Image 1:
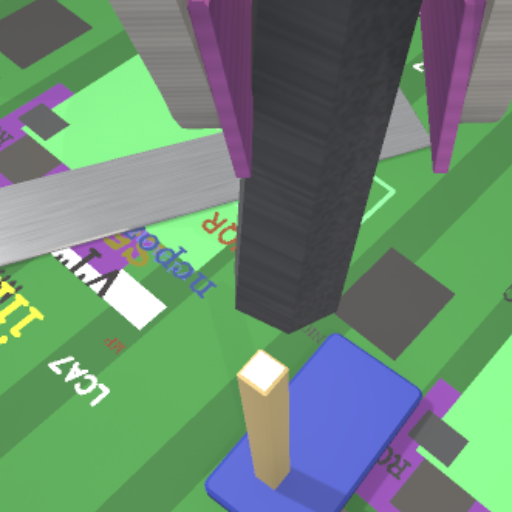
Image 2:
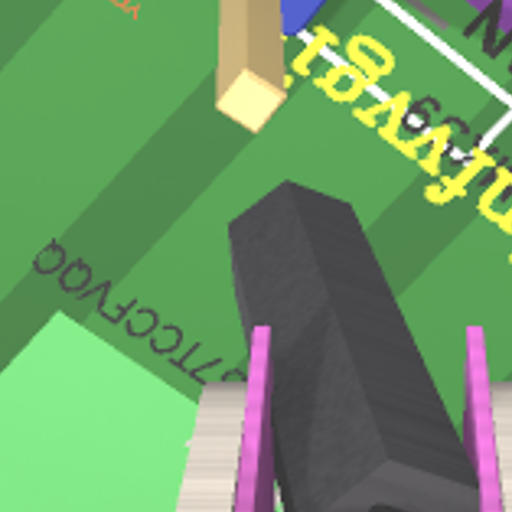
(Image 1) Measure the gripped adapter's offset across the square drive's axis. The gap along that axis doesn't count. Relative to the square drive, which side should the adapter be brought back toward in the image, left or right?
Left
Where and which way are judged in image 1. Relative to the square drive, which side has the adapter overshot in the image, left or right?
Right
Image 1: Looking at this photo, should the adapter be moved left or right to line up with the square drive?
It should be moved left.
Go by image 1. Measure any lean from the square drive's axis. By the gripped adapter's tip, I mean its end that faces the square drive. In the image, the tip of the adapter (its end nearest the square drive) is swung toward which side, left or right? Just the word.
left
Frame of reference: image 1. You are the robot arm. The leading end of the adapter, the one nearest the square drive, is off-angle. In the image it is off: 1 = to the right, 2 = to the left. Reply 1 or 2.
2
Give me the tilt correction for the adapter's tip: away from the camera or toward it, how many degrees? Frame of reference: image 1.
Away from the camera, 7.9°
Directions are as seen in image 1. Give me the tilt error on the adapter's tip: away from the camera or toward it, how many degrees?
Toward the camera, 7.9°
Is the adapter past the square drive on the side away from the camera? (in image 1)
No
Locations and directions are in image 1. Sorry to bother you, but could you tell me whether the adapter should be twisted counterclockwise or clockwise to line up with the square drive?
Clockwise
